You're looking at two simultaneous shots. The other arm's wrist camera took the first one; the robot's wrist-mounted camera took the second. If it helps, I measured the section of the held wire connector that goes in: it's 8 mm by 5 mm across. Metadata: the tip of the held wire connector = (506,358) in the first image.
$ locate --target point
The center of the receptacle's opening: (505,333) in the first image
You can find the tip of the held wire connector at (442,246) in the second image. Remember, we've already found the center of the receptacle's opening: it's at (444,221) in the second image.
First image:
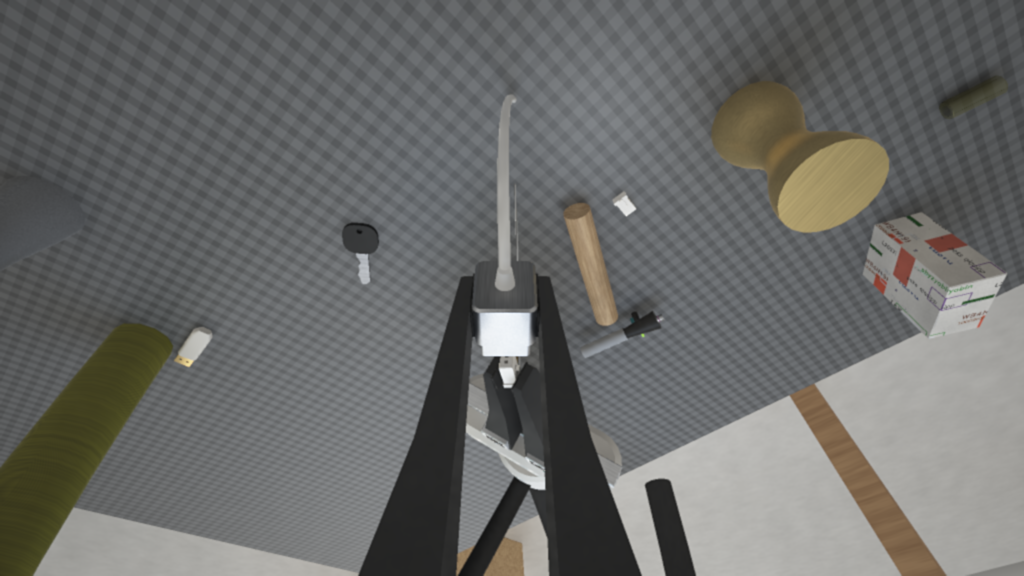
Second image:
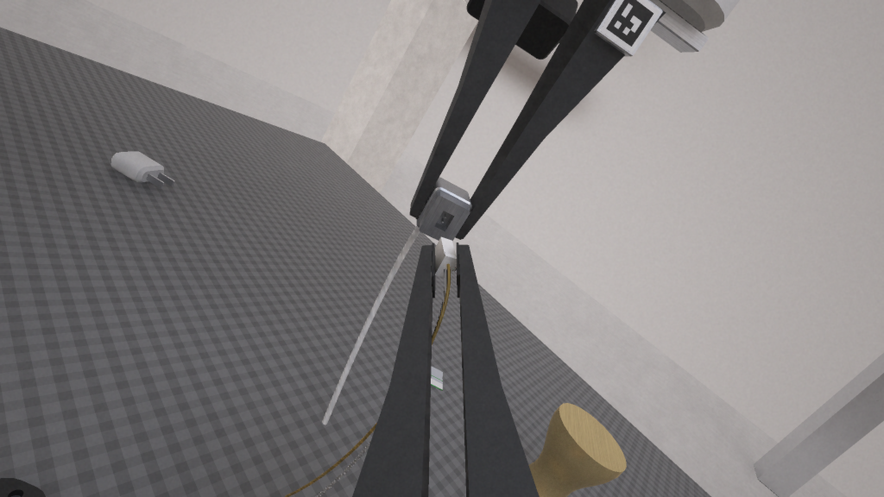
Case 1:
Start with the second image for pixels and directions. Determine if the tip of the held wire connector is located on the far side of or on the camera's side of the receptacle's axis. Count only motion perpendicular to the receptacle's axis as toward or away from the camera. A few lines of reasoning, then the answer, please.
The second image: leading end at (442,246), receptacle at (444,221)
The first image: leading end at (506,358), receptacle at (505,333)
Let g be the gap along the axis, d the offset away from the second image's camera, and s the offset to the right in the second image
s ≈ -1.6 mm
In the second image it looks 9.8 mm out along the axis: 0.39 g + 0.92 d + 0.01 s = 9.8
In the first image it looks 9.8 mm out along the axis: 0.62 g - 0.65 d + 0.44 s = 9.8
Solving: g = 19.5 mm, d = 2.4 mm
=> Far side
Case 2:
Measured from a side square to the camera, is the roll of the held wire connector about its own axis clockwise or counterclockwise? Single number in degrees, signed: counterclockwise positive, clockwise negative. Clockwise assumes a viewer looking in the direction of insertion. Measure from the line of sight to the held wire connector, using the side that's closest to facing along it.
-35
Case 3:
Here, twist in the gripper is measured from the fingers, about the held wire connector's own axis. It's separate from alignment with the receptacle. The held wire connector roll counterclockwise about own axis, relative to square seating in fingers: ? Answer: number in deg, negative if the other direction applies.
-27
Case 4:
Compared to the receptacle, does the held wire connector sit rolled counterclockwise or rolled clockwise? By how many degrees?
Counterclockwise, 5 degrees
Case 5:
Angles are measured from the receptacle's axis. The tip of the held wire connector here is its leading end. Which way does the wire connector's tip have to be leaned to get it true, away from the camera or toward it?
Away
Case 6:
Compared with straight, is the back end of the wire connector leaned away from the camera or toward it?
Away from the camera
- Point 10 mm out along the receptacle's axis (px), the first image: (506,350)
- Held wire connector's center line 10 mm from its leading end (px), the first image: (510,371)
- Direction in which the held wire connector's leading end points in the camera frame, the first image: [-0.15, -0.63, -0.76]
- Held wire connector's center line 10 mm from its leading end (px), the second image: (445,260)
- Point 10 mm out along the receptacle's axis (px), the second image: (445,230)
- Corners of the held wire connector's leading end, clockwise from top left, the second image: (440,236), (452,240), (443,255), (432,252)
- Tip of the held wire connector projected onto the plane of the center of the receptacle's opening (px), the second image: (441,226)
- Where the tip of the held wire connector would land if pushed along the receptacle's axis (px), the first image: (505,326)
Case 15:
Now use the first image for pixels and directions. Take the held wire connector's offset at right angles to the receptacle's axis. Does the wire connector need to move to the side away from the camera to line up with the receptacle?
No
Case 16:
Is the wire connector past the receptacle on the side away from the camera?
Yes
